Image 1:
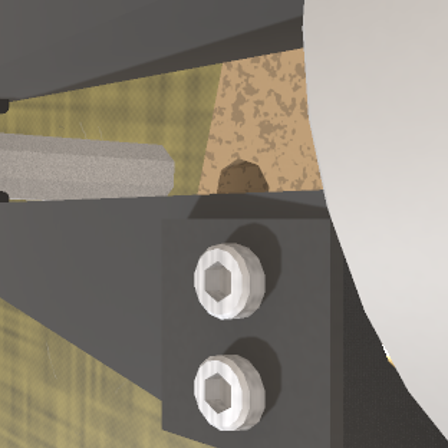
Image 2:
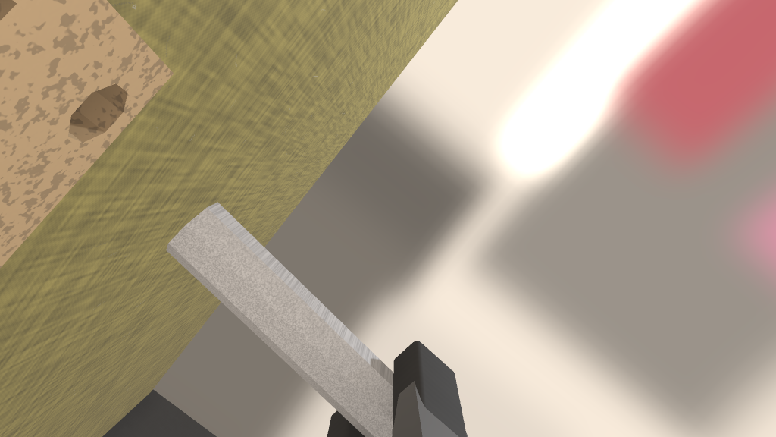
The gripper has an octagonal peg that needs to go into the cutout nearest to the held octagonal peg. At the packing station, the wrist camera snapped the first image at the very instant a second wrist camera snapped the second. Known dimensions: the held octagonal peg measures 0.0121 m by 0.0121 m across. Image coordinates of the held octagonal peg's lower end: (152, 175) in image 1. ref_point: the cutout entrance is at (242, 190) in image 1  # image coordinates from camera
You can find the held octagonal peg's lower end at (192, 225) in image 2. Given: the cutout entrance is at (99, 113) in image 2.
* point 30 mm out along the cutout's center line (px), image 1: (135, 203)
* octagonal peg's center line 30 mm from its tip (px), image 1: (27, 168)
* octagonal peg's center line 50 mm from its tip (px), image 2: (373, 398)
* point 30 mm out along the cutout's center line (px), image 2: (224, 211)
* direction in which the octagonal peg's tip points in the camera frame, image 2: [-0.69, -0.71, -0.12]
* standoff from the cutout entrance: 27.1 mm
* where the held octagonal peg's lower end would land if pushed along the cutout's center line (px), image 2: (77, 136)
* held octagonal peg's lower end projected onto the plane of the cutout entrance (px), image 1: (248, 164)
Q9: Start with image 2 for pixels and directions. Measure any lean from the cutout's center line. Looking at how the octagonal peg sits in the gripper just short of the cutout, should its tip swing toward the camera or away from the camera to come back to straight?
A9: Its tip should swing 5° away from the camera.
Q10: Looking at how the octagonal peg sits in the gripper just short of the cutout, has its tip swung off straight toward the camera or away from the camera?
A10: Its tip has swung 5° toward the camera.
